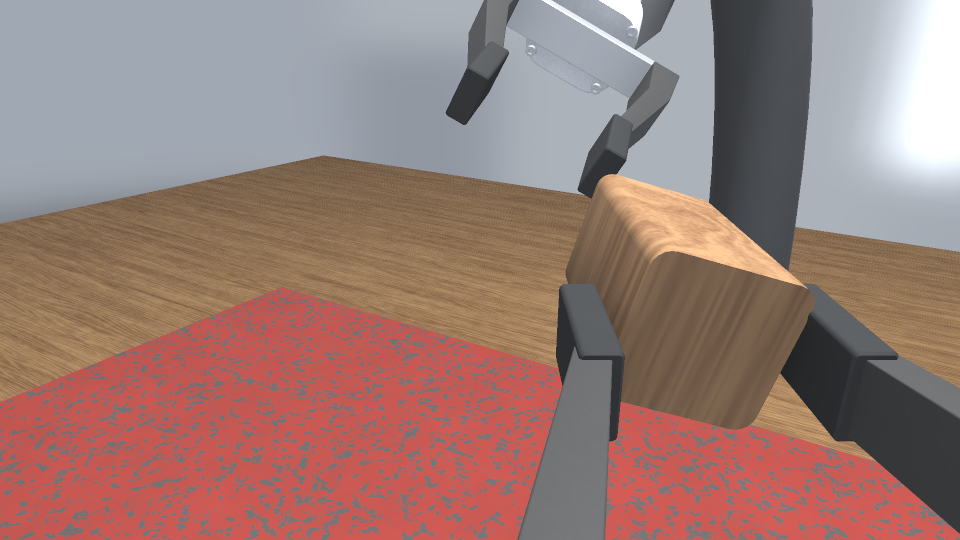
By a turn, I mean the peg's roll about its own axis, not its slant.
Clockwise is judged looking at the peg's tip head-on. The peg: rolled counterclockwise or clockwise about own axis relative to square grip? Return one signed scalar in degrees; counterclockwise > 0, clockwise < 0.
16
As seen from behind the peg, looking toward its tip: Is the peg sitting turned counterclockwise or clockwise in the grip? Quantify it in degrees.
clockwise, 16 degrees
